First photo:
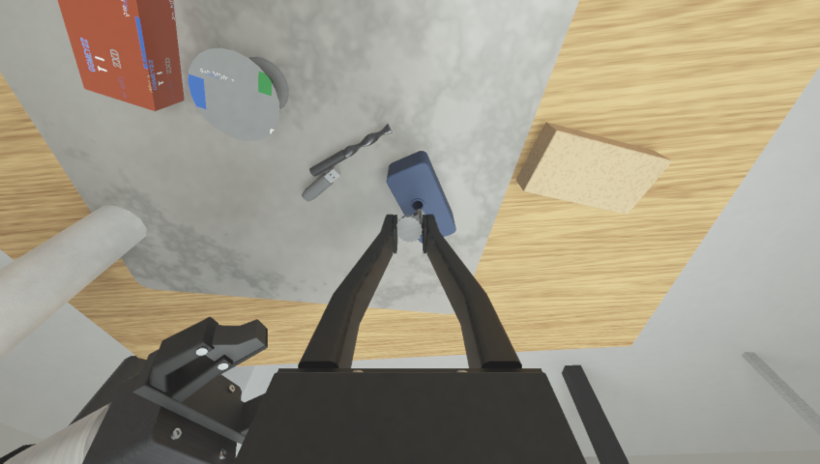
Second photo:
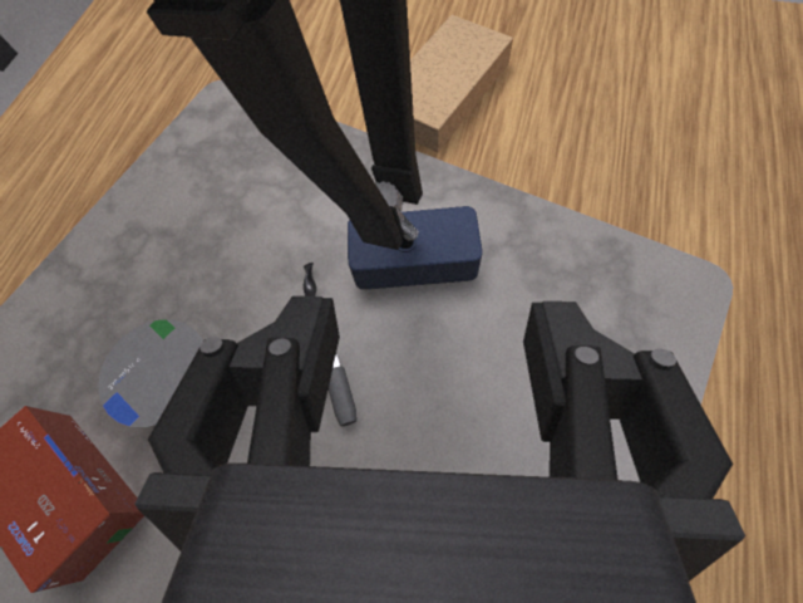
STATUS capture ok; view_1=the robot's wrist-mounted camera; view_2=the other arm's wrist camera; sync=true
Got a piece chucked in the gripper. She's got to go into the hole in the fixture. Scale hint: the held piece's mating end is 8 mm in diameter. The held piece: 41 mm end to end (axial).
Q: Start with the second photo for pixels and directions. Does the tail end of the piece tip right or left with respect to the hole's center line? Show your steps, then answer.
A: Leading end at (411, 234)
10 mm back along its center line: (404, 227)
If it were straight, that would be at (411, 224)
The difference has a component of 6.6 px left
At about 1.88 px/mm, that's 6.6 / 1.88 = 3.5 mm
Its tail end leans asin(3.5 / 10) = 20° that way, so its leading end points right
So: left
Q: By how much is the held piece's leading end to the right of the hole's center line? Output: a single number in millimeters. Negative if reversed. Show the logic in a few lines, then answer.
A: Leading end at (411, 234), hole at (405, 241)
Gap along the axis ≈ 6.5 mm
Pushed straight in, it lands at (412, 240)
Its miss has a component of 7.1 px right
Scale that way ≈ 1.77 px/mm
Offset = 7.1 / 1.77 = 4.0 mm
So: 4.0
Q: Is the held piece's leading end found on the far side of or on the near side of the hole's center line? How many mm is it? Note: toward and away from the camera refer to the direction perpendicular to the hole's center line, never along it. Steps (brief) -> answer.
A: The second photo: leading end at (411, 234), hole at (405, 241)
The first photo: leading end at (419, 213), hole at (417, 205)
Let g be the gap along the axis, d the offset away from the second photo's camera, and s the offset to the right in the second photo
s ≈ 4.0 mm
In the second photo it looks 3.4 mm out along the axis: 0.52 g + 0.86 d - 0.01 s = 3.4
In the first photo it looks 6.6 mm out along the axis: 0.53 g - 0.32 d + 0.79 s = 6.6
Solving: g = 6.5 mm, d = 0.1 mm
So: far side, 0.1 mm
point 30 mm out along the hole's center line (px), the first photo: (418, 226)
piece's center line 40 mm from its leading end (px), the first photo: (409, 229)
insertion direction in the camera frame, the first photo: [0.00, -0.60, 0.80]
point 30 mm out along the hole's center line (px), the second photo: (402, 210)
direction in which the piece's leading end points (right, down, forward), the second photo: [0.40, 0.27, 0.88]
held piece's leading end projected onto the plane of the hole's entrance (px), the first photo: (419, 209)
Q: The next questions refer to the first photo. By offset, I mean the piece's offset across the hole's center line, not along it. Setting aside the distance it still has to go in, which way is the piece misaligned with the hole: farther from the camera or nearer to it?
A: Farther
